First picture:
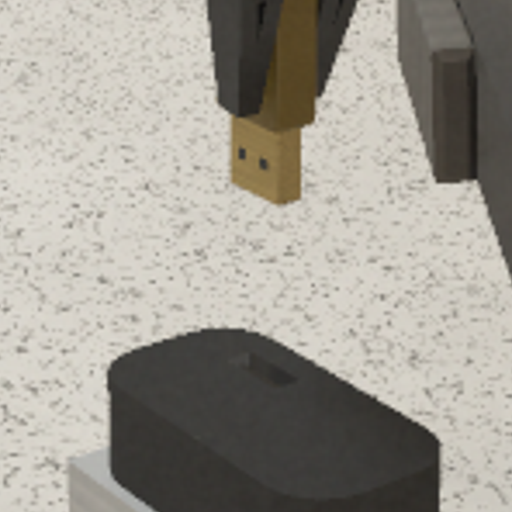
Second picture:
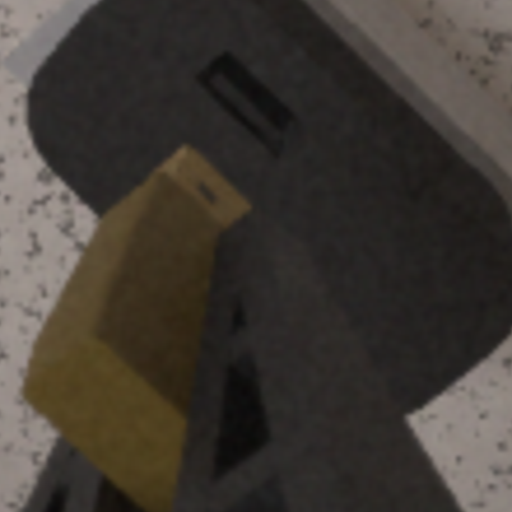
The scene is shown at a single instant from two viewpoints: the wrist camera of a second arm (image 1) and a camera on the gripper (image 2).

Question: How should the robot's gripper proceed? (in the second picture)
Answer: It's lined up and straight, so guide it straight in.
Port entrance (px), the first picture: [263, 370]
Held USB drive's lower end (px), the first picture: [264, 191]
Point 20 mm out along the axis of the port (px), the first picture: [264, 249]
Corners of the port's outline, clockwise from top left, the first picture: [227, 359], [252, 351], [300, 380], [275, 388]
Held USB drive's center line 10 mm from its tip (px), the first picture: [265, 128]
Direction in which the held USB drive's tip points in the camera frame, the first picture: [0.00, 0.94, 0.33]
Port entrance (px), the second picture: [252, 104]
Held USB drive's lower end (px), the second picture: [218, 206]
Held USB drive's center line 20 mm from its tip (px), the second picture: [185, 302]
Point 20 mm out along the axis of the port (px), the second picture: [229, 170]
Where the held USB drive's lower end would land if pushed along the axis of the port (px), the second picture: [252, 104]
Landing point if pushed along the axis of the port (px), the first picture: [264, 369]
